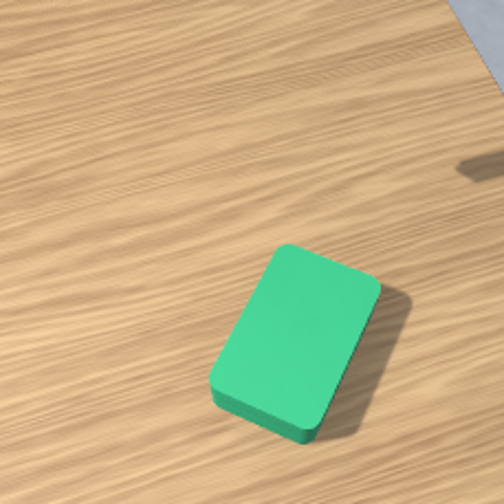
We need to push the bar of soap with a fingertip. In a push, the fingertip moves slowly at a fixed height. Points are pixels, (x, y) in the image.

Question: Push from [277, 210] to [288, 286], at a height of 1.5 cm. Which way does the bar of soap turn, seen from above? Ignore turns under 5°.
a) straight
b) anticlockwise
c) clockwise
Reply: a
